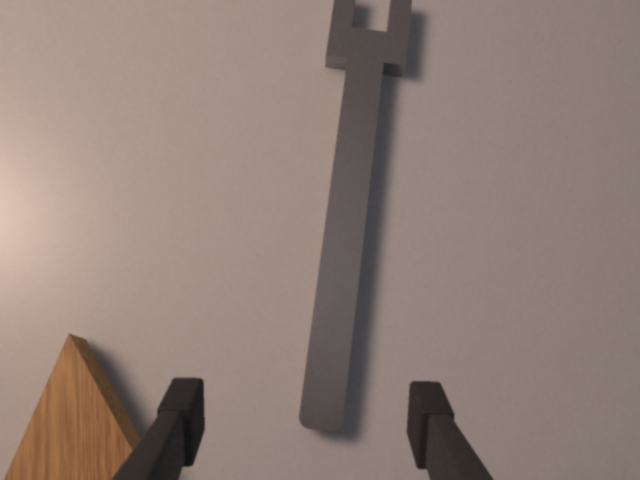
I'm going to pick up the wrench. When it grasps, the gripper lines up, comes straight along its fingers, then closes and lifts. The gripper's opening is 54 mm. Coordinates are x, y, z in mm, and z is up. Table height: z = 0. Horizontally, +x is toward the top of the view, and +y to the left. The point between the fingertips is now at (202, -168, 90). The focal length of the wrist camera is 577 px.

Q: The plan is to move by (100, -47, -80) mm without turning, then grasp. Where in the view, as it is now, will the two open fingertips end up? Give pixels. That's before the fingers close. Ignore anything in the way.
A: (351, 173) and (471, 176)

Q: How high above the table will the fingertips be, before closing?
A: 11 mm

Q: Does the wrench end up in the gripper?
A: No.

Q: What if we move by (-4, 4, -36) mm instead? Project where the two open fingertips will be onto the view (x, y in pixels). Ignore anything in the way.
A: (209, 419) and (376, 421)

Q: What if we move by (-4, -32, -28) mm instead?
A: (321, 419) and (494, 421)

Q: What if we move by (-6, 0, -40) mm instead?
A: (224, 425) and (388, 427)

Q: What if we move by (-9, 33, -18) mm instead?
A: (98, 438) and (285, 440)
